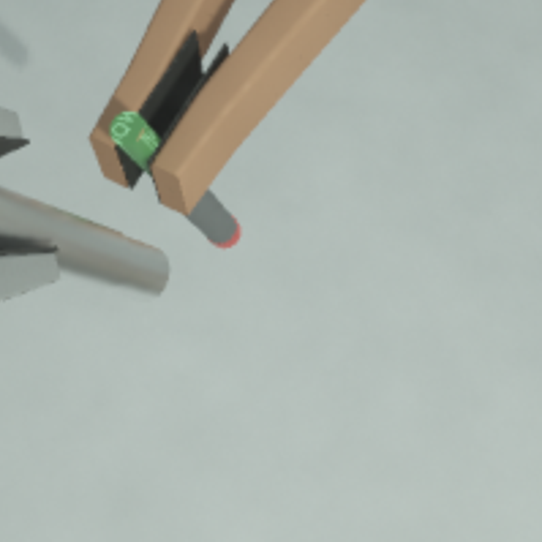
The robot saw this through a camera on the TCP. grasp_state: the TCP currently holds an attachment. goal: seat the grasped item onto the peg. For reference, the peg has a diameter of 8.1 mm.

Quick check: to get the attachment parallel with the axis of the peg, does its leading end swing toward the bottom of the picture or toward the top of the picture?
Up
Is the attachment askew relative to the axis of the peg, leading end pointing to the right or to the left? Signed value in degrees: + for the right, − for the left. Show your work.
Leading end at (148, 274)
30 mm back along its center line: (49, 240)
If it were straight, that would be at (103, 246)
The difference has a component of 59.3 px to the left
At about 5.02 px/mm, that's 59.3 / 5.02 = 11.8 mm
Its rear end leans asin(11.8 / 30) = 23° that way, so its leading end points to the right
Final answer: 23
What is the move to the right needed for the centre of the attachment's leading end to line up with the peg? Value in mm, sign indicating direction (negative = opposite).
-6.9
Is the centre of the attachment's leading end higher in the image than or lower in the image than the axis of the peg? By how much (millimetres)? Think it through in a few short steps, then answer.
Leading end at (148, 274), peg at (127, 128)
Gap along the axis ≈ 2.4 mm
Pushed straight on, it lands at (151, 276)
Its miss has a component of 149.6 px toward the bottom of the picture
Scale that way ≈ 4.47 px/mm
Offset = 149.6 / 4.47 = 33.5 mm
Final answer: 33.5 mm lower
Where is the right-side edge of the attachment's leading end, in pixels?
(170, 271)
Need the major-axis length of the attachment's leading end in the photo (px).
57
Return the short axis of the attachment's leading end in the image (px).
43
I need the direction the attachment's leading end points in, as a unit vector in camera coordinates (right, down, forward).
[0.50, 0.26, 0.83]
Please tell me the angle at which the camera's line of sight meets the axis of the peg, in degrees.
25
